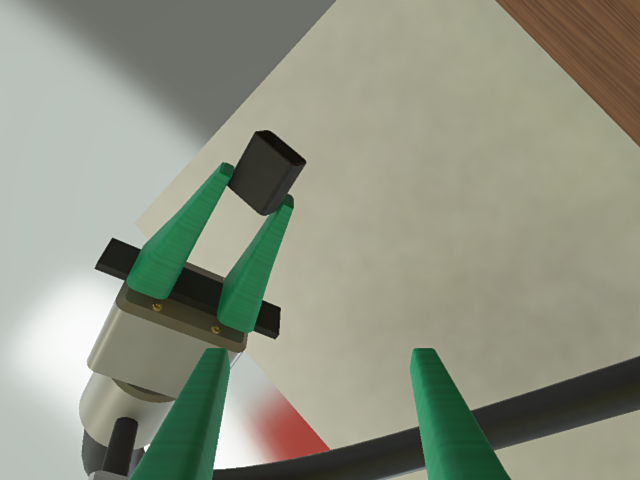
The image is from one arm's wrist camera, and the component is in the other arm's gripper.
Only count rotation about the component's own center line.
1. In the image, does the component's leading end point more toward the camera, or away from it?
toward
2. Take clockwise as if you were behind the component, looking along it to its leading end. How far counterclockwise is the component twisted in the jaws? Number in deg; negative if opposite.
+31
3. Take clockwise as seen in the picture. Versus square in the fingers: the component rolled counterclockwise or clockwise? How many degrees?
31 degrees clockwise
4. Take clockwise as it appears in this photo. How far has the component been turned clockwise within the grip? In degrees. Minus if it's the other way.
+31
